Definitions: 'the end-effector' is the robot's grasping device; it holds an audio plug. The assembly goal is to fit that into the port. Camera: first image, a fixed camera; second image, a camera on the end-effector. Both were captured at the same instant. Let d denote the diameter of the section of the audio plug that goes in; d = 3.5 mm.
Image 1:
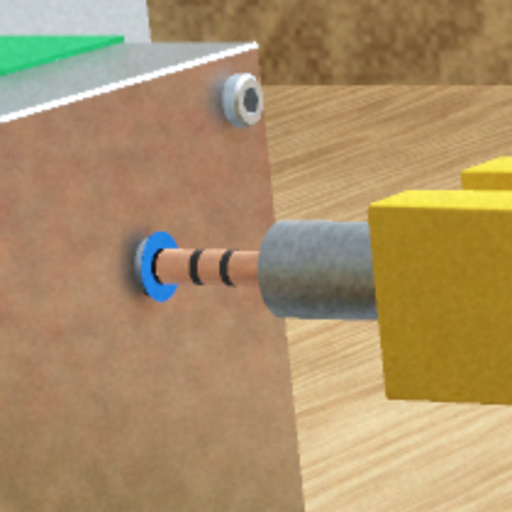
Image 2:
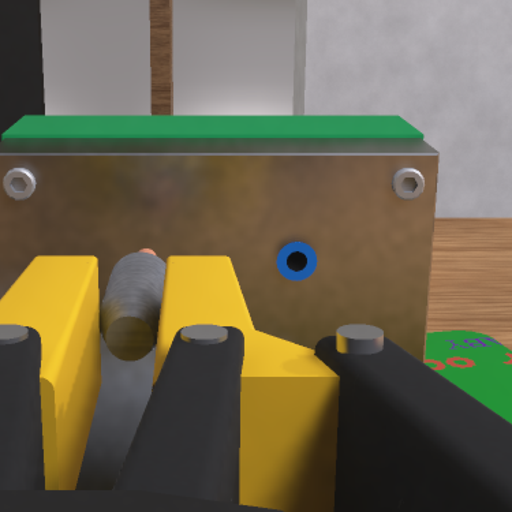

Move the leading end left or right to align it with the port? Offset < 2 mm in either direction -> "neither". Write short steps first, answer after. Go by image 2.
Leading end at [146, 257], port at [296, 261]
Gap along the axis ≈ 18.0 mm
Pushed straight in, it lands at [151, 231]
Its miss has a component of 145.6 px left
Scale that way ≈ 5.45 px/mm
Offset = 145.6 / 5.45 = 26.7 mm
Answer: right
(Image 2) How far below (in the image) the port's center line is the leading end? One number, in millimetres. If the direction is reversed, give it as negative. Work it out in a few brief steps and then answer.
Leading end at [146, 257], port at [296, 261]
Gap along the axis ≈ 18.0 mm
Pushed straight in, it lands at [151, 231]
Its miss has a component of 29.7 px toward the top of the picture
Scale that way ≈ 5.28 px/mm
Offset = 29.7 / 5.28 = 5.6 mm
Answer: -5.6
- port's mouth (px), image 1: [160, 266]
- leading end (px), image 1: [162, 266]
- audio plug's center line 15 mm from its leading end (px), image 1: [292, 269]
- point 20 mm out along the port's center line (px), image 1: [325, 269]
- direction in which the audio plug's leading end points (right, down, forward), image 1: [-0.93, -0.04, 0.37]
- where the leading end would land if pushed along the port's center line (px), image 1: [9, 263]
